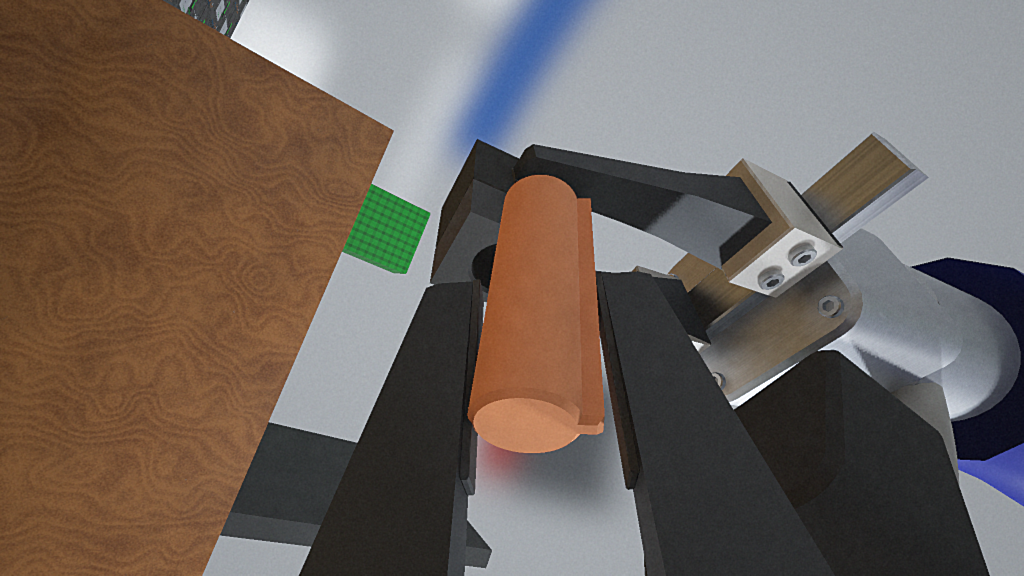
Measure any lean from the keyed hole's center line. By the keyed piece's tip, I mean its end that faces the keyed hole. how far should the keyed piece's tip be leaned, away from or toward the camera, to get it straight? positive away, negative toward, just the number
-2.9°
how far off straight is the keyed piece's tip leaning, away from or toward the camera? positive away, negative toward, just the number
+2.9°
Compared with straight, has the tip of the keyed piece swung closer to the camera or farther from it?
farther
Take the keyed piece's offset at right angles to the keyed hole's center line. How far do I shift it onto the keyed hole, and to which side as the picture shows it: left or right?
6 mm to the left
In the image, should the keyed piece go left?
Yes
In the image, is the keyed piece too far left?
No
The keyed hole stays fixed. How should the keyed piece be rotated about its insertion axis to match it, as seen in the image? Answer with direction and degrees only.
clockwise 32.4 degrees
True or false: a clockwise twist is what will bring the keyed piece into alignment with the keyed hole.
True
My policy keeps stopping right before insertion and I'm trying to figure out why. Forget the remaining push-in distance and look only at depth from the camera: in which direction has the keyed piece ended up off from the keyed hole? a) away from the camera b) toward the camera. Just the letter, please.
b
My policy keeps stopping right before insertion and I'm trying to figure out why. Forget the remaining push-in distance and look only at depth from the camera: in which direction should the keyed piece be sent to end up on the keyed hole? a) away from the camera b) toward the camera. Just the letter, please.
a
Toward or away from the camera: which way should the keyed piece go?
Away from the camera
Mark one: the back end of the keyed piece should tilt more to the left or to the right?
right
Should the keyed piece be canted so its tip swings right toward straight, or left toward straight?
Left
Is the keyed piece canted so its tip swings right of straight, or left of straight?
Right
